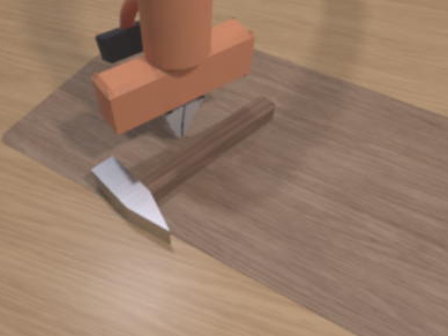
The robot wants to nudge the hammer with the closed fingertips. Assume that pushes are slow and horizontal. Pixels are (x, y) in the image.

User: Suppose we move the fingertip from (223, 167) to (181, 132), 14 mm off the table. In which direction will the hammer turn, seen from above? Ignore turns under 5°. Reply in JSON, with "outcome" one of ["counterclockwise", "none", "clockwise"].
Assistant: {"outcome": "counterclockwise"}
